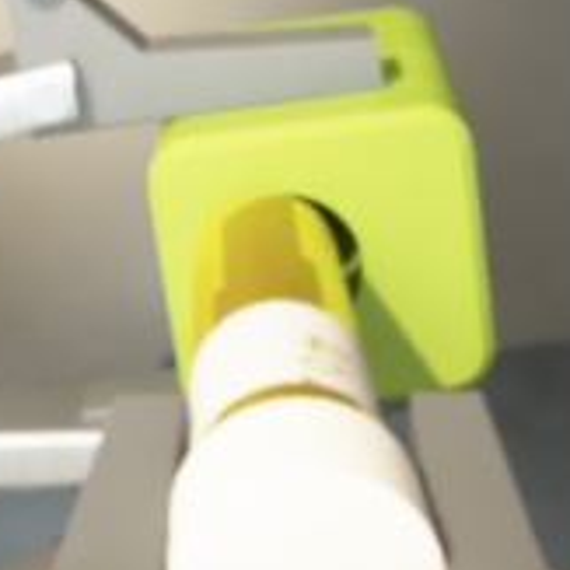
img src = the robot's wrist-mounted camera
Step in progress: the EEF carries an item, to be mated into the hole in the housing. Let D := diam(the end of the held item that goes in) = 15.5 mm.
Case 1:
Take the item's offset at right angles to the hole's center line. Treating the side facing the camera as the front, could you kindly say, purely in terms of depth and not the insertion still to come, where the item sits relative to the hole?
In front of it
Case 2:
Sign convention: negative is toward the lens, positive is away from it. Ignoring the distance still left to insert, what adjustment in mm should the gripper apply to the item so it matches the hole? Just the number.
1.8
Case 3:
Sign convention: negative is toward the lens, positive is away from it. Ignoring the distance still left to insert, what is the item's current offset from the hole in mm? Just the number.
-1.8
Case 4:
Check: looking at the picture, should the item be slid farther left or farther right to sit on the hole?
Farther right
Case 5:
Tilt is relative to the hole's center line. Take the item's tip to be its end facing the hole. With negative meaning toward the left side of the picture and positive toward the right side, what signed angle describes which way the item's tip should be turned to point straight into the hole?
+3°
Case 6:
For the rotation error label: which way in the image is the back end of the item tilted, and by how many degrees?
Right, 3°
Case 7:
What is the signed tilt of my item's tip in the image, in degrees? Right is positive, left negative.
-3°
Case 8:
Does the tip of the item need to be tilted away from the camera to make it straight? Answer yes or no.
no
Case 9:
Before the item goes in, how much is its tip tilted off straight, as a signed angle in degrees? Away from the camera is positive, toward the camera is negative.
+2°
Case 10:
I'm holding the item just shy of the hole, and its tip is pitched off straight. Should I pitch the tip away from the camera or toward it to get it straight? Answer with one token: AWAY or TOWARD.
TOWARD
